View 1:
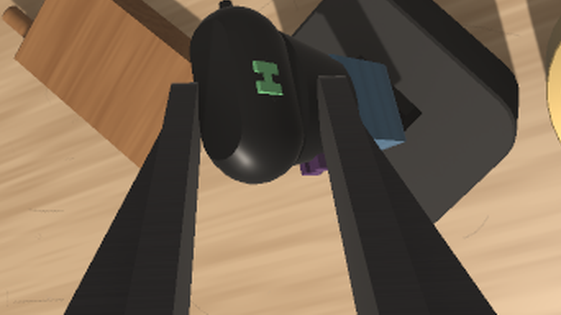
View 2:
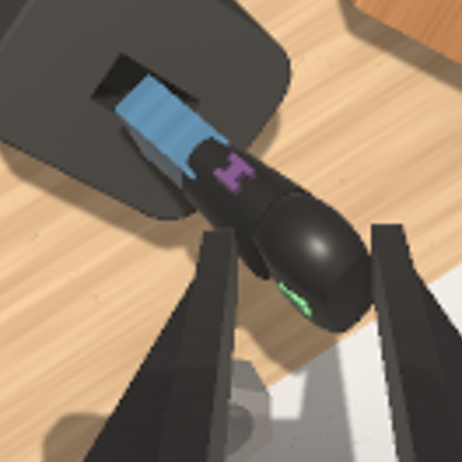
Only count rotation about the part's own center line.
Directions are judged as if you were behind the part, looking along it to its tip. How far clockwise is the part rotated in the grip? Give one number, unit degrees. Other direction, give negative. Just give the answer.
-10

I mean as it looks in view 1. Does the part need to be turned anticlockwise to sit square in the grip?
no
